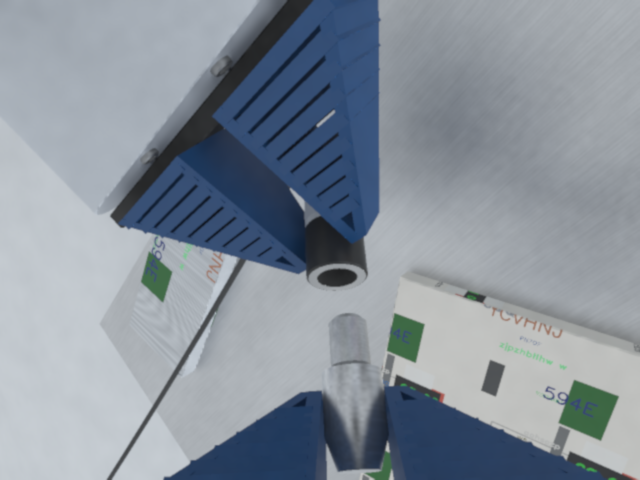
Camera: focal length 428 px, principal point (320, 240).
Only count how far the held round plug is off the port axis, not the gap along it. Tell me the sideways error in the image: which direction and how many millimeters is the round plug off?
Right, 1.8 mm
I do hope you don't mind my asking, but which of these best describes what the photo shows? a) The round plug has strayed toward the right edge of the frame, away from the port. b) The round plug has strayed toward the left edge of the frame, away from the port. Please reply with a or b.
a
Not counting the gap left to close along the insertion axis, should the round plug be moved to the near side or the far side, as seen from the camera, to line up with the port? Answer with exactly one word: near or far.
near
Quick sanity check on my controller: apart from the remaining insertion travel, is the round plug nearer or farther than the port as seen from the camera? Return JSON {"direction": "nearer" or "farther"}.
{"direction": "farther"}
